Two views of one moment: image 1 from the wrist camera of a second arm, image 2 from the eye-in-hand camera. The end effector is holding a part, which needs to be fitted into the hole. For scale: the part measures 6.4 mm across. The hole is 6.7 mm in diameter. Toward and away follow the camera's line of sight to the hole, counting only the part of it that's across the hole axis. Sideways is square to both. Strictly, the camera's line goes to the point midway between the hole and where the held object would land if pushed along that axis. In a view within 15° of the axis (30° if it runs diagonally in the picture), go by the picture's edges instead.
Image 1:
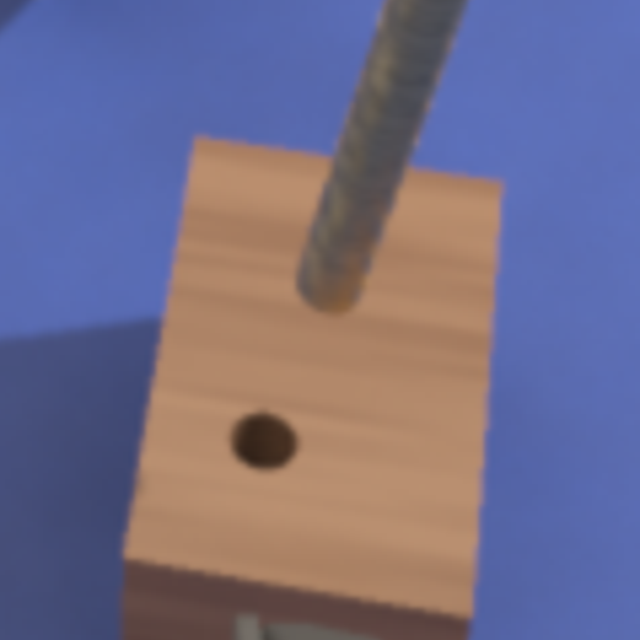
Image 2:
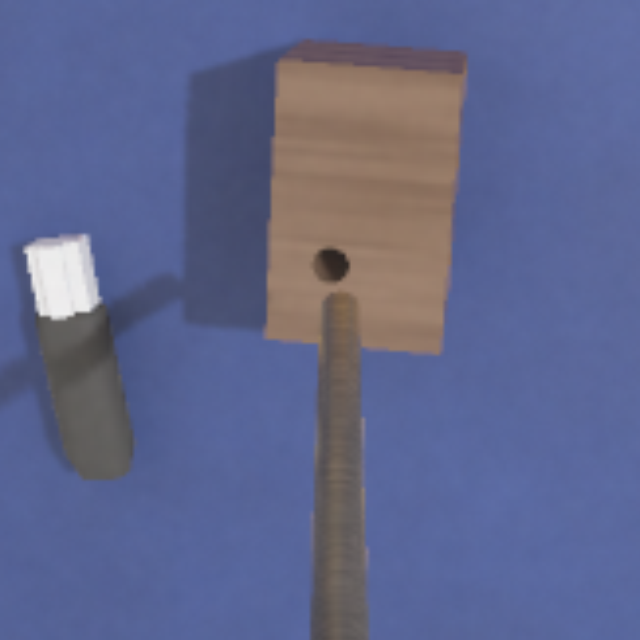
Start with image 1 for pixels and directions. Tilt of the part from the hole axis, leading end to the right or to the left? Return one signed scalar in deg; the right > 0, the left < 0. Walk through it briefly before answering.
Leading end at (328, 282)
30 mm back along its center line: (390, 105)
If it were straight, that would be at (351, 62)
The difference has a component of 42.2 px to the right
At about 11.86 px/mm, that's 42.2 / 11.86 = 3.6 mm
Its back end leans asin(3.6 / 30) = 7° that way, so its leading end points to the left
=> -7
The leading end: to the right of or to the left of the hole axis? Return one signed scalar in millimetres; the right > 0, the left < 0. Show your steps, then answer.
Leading end at (328, 282), hole at (263, 441)
Gap along the axis ≈ 24.8 mm
Pushed straight in, it lands at (312, 444)
Its miss has a component of 49.1 px to the right
Scale that way ≈ 10.45 px/mm
Offset = 49.1 / 10.45 = 4.7 mm
=> 4.7
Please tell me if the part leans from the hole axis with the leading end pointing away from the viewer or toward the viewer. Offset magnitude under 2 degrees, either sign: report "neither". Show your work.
Leading end at (328, 282)
30 mm back along its center line: (390, 105)
If it were straight, that would be at (351, 62)
The difference has a component of 34.9 px toward the viewer
At about 8.82 px/mm, that's 34.9 / 8.82 = 4.0 mm
Its back end leans asin(4.0 / 30) = 8° that way, so its leading end points away from the viewer
=> away
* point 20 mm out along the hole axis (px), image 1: (274, 311)
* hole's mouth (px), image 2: (330, 265)
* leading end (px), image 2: (339, 309)
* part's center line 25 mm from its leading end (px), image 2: (339, 386)
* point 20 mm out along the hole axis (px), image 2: (315, 300)
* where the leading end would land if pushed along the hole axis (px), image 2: (356, 265)
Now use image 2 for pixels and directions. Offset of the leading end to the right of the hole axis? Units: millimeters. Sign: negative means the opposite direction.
4.3
